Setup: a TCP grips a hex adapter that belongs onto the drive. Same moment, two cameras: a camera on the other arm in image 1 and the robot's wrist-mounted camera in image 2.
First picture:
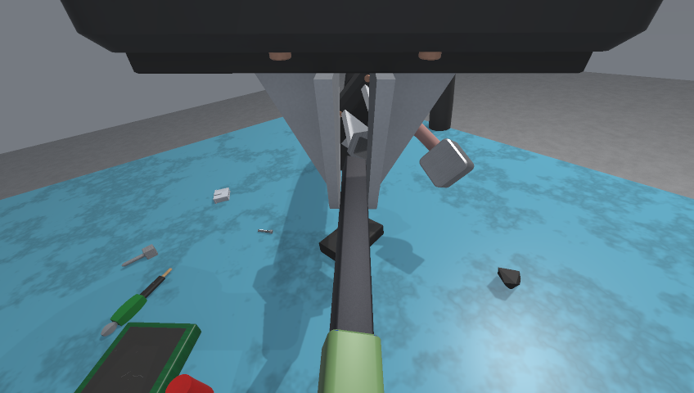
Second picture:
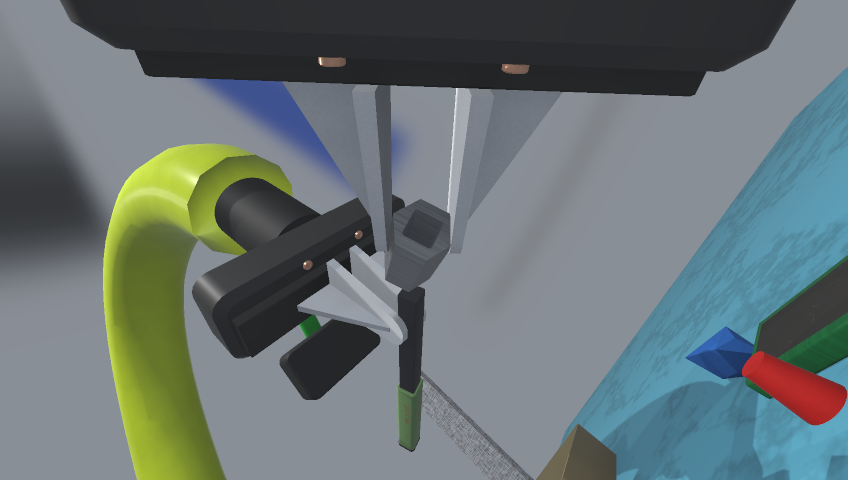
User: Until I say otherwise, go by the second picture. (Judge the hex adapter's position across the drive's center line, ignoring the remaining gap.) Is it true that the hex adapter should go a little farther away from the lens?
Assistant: Yes
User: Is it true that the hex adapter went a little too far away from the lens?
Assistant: No
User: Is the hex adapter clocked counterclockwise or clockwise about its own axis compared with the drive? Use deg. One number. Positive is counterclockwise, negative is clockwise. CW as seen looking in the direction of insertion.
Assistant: +3.6
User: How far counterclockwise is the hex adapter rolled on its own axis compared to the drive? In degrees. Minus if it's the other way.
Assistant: +3.6
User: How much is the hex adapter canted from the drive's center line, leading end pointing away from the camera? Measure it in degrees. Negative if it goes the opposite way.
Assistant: +29.1
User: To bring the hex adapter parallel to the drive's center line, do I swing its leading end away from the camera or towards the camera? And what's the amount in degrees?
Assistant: towards, 29.1°
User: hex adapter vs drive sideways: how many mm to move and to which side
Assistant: 2.1 mm, right
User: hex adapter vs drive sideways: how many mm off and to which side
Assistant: 2.1 mm, left
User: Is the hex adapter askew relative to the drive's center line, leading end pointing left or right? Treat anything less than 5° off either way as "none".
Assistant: left
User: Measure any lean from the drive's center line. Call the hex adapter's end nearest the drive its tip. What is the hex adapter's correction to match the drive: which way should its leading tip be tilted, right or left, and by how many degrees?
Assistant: Right, 8.0 degrees
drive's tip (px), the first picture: [354, 166]
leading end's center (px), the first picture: [364, 148]
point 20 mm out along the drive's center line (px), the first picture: [354, 145]
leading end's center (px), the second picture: [406, 267]
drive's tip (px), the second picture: [411, 292]
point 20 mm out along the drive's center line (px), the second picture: [411, 258]
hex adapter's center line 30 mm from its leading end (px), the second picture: [419, 237]
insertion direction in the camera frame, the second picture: [-0.03, 0.79, 0.61]
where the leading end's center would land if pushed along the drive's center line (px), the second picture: [406, 301]
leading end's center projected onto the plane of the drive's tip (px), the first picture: [365, 169]
